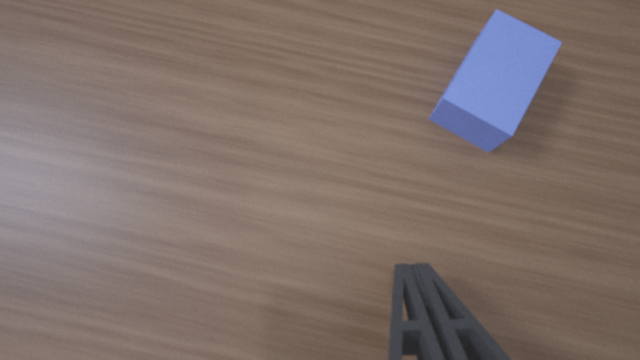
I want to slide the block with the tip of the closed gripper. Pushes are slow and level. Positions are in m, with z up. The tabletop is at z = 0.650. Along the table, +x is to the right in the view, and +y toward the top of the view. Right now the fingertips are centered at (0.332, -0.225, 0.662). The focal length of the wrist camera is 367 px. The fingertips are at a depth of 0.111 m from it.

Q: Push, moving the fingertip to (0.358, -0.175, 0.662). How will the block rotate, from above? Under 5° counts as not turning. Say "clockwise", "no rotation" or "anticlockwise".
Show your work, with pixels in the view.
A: The push goes from (410, 268) to (479, 114).
In the view, it goes mostly up.
The center of mass is at (492, 82). Projected to the push's height, it's at (497, 76).
The push's line passes through the center of mass.
Pushing up, through the center of mass, slides it with almost no turn.
Answer: no rotation
